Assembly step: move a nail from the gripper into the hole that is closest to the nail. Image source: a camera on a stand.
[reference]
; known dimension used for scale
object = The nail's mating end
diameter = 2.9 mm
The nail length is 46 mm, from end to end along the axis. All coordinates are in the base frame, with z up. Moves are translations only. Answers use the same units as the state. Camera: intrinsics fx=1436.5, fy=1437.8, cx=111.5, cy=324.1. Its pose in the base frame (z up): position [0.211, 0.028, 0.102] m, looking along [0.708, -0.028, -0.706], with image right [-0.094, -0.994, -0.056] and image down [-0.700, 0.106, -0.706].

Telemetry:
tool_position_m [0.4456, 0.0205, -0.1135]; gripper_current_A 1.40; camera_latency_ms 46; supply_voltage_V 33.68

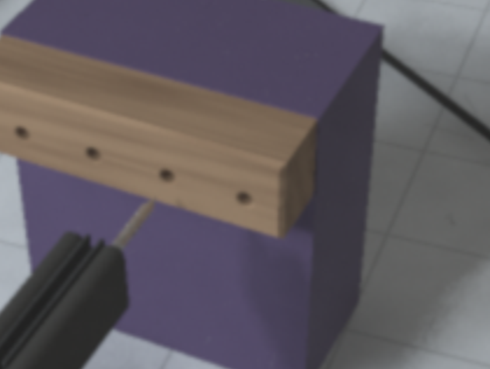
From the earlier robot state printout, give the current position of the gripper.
[0.4456, 0.0205, -0.1135]

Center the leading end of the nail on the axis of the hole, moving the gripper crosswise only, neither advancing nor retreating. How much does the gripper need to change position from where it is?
[0.0000, 0.0000, 0.0015]

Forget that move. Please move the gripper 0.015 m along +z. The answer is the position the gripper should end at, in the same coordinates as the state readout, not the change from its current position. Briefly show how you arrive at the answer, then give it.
Now at [0.4456, 0.0205, -0.1135]
Move by [0.0000, 0.0000, 0.0150]
x: 0.4456 + 0.0000 = 0.4456
y: 0.0205 + 0.0000 = 0.0205
z: -0.1135 + 0.0150 = -0.0985
So: [0.4456, 0.0205, -0.0985]
